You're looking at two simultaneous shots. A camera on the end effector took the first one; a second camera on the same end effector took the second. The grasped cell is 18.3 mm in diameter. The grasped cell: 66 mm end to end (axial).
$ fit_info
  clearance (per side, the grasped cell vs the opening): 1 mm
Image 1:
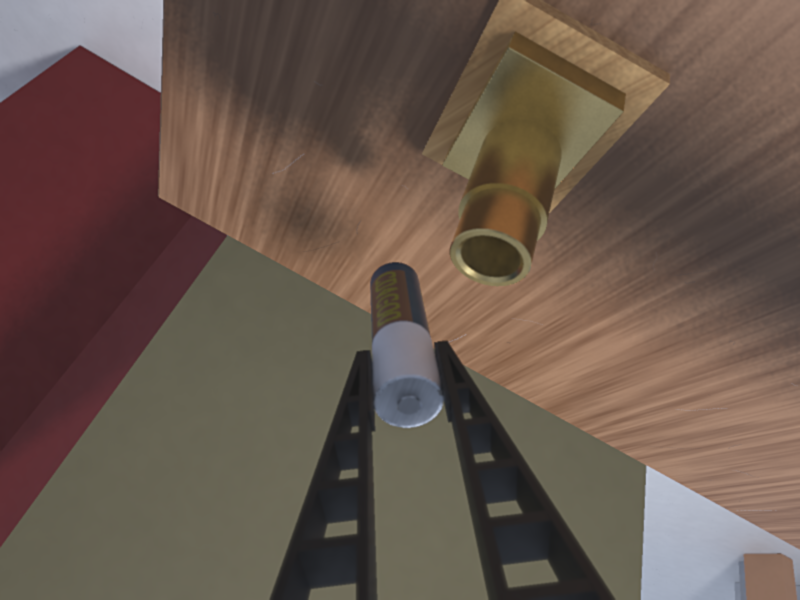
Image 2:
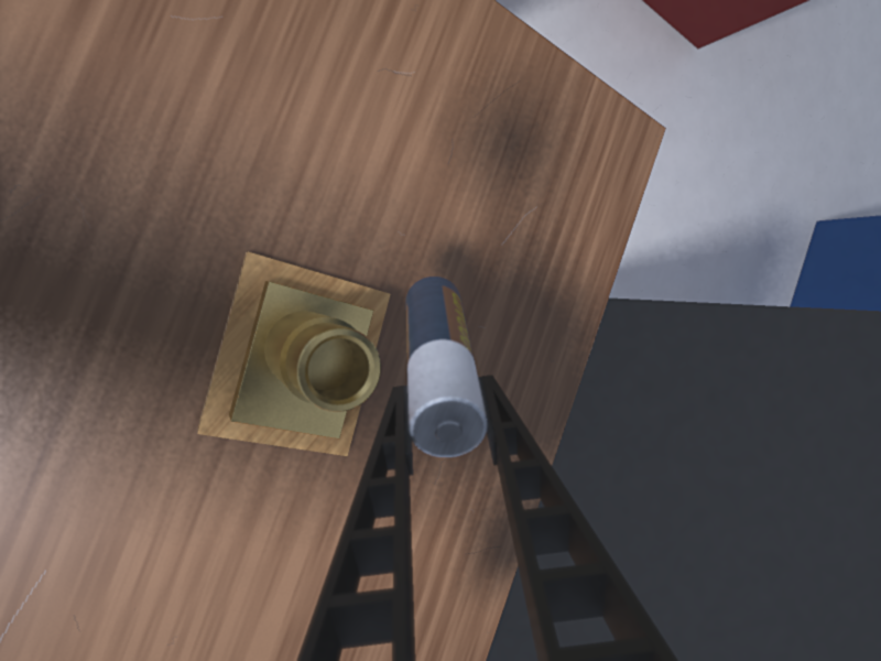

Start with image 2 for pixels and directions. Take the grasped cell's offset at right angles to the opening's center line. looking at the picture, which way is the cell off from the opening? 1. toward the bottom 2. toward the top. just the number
2
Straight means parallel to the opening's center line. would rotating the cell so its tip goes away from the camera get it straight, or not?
no
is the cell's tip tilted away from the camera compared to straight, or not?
yes
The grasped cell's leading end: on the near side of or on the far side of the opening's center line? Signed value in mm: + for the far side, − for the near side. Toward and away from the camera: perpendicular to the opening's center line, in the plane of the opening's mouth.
+22.8
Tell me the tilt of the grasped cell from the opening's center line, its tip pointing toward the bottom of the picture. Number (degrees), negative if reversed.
-30
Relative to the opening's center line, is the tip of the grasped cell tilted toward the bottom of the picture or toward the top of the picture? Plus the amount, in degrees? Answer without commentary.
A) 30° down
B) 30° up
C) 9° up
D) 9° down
B
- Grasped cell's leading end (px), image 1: (394, 283)
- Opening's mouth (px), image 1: (489, 260)
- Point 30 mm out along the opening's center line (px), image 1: (467, 332)
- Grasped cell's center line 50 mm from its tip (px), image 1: (404, 367)
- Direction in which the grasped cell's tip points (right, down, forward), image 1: [-0.07, -0.50, 0.86]
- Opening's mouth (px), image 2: (340, 370)
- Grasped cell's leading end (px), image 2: (433, 300)
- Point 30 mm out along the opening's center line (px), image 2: (369, 386)
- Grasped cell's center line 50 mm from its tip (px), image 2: (443, 390)
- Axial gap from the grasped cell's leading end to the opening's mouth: 4.7 mm
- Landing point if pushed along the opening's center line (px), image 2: (427, 300)
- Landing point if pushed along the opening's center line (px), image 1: (398, 274)
